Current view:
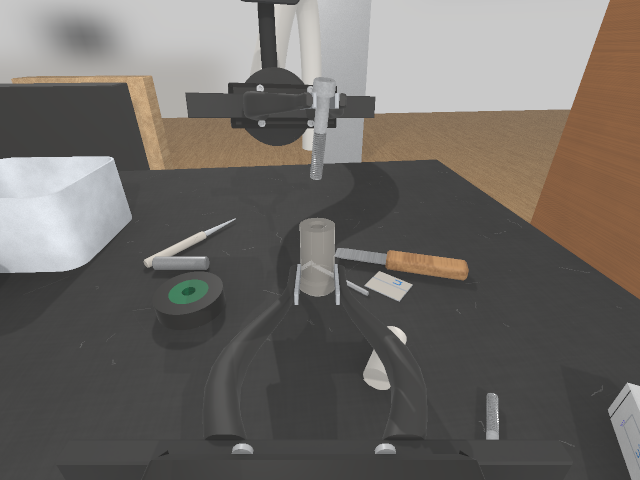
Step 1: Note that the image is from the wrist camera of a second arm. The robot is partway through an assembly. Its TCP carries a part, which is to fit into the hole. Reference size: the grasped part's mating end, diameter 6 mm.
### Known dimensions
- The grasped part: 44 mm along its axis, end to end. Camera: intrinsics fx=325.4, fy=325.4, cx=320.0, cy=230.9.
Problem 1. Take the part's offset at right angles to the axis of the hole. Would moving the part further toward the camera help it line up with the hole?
Yes
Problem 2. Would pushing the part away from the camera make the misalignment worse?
Yes
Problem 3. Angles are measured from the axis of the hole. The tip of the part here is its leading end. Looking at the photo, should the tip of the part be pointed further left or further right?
It should be pointed further right.
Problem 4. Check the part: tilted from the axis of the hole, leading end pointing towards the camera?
No
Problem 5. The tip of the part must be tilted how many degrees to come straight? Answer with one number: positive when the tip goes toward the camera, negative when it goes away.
+12°
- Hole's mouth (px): (317, 224)
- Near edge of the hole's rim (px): (317, 227)
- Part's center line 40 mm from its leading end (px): (323, 90)
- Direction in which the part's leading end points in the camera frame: [-0.09, 0.79, 0.61]
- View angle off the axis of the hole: 66 deg
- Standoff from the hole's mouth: 21.9 mm
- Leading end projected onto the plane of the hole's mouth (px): (316, 218)
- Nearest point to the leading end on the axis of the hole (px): (317, 181)
